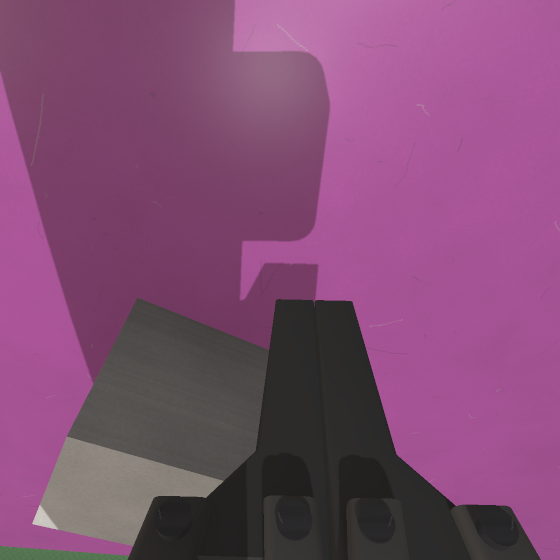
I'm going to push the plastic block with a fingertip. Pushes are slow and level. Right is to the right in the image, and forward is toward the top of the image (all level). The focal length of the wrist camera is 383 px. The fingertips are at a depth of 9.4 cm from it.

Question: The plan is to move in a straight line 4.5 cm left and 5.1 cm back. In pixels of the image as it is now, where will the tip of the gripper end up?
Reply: (166, 445)

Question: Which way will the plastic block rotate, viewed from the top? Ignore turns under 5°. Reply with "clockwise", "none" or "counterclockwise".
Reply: none

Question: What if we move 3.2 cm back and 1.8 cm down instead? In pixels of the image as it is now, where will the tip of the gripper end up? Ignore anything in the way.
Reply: (304, 367)

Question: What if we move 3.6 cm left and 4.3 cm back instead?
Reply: (190, 432)
